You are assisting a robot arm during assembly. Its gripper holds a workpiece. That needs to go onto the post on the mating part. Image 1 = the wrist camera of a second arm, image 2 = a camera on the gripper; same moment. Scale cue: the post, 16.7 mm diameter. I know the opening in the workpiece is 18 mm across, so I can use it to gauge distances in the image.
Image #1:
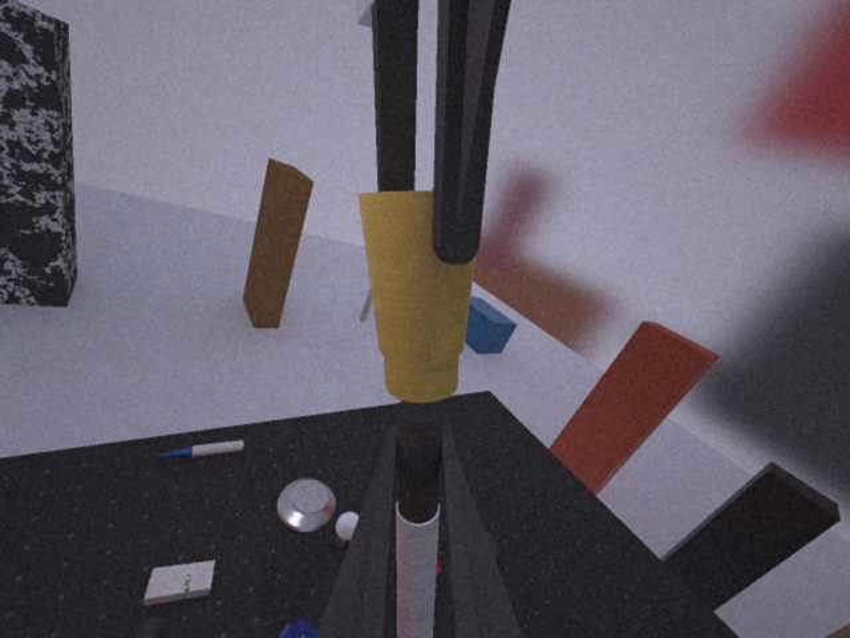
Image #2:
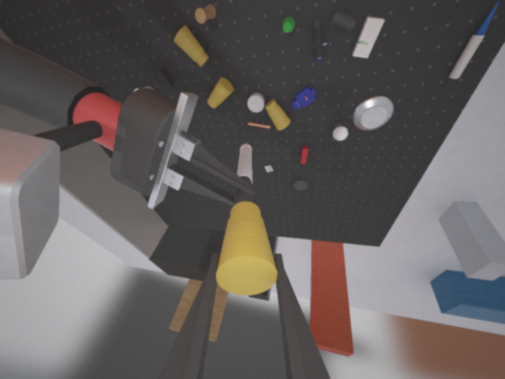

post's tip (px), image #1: (420, 408)
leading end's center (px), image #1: (421, 383)
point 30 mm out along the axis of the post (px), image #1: (421, 330)
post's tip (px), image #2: (242, 206)
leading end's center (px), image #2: (245, 213)
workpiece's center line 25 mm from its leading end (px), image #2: (245, 233)
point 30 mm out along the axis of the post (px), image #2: (241, 229)
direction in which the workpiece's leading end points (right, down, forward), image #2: [-0.03, -0.52, 0.85]
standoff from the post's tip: 8.3 mm
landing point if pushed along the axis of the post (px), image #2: (245, 208)
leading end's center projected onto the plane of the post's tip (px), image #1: (420, 403)
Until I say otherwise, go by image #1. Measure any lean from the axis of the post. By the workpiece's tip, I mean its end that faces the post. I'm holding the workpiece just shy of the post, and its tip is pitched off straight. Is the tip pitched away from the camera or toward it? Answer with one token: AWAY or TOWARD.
TOWARD
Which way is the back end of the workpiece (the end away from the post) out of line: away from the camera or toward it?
Away from the camera
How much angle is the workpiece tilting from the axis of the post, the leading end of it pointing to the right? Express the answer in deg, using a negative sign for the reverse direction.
1
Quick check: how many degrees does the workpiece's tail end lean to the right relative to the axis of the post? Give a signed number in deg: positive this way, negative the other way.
-1
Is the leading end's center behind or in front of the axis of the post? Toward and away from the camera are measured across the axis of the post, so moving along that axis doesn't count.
behind
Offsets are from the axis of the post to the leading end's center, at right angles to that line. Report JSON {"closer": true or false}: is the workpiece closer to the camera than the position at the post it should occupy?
{"closer": false}
